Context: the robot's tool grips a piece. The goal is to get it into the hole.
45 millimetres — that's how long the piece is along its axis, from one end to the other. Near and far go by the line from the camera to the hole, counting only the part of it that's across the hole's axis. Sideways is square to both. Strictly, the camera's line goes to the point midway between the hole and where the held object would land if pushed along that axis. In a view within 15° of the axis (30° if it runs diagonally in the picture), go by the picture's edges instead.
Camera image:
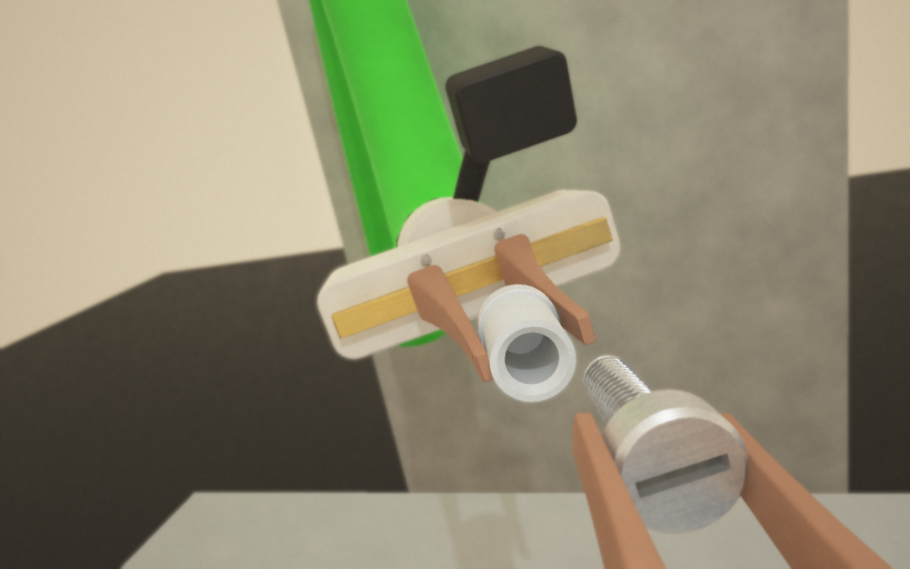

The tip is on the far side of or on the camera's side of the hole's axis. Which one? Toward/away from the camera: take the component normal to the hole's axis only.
far side
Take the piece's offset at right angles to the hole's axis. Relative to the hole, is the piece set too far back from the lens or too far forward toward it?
Too far back from the lens, 12.4 mm.
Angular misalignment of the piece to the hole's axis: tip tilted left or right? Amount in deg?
left, 1°
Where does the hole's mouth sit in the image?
(533, 361)
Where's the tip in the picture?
(606, 377)
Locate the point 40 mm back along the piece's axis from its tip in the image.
(671, 460)
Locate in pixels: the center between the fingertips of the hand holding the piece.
(648, 428)
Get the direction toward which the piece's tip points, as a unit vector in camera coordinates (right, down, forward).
[-0.03, -0.20, 0.98]
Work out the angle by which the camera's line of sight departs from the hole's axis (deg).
21°
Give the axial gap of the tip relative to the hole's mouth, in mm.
0.2 mm
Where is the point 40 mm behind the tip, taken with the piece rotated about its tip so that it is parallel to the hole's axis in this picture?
(667, 461)
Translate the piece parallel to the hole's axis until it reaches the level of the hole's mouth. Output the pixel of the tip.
(606, 377)
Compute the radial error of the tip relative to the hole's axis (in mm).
18.0 mm
